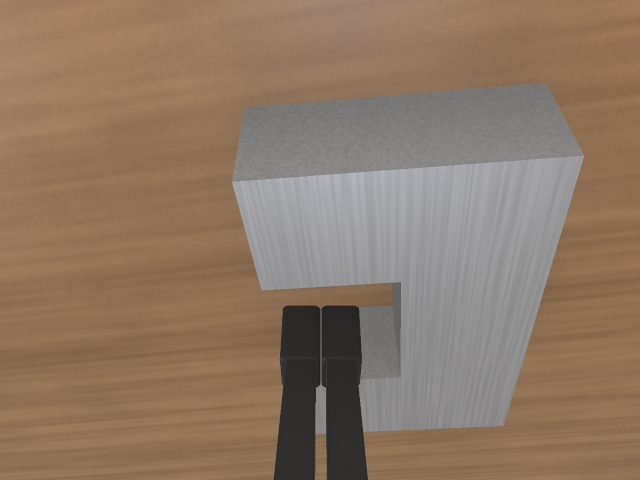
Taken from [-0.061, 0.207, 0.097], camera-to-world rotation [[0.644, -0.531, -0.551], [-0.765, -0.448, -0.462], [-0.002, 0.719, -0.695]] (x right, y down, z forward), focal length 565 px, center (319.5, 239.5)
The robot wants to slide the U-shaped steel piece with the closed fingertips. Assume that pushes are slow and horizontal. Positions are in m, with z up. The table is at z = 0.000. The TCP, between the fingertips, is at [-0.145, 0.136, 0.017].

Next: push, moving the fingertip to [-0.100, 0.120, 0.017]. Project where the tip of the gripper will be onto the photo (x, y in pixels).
[517, 252]

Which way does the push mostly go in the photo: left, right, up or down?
right

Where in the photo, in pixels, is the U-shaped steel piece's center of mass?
[412, 294]

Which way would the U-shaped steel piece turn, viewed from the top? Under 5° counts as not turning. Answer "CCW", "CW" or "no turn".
CW
